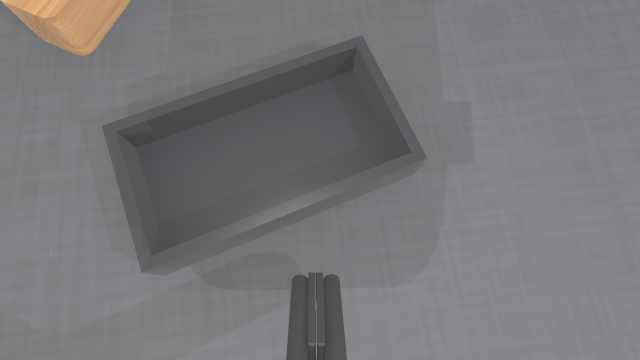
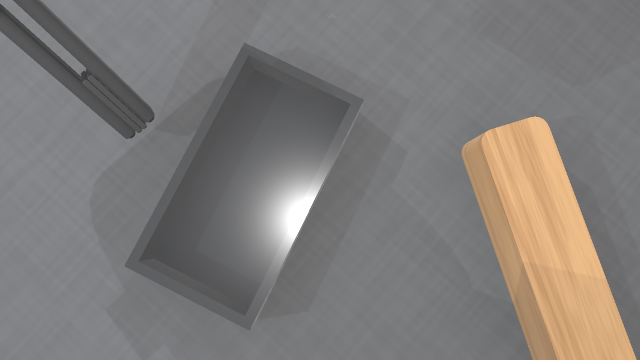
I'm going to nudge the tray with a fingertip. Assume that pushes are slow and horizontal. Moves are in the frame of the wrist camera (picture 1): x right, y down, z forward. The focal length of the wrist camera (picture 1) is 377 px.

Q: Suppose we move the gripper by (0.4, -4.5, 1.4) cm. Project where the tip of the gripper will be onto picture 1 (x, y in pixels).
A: (327, 151)

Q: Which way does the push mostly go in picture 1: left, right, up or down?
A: up

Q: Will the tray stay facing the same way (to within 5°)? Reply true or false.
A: false
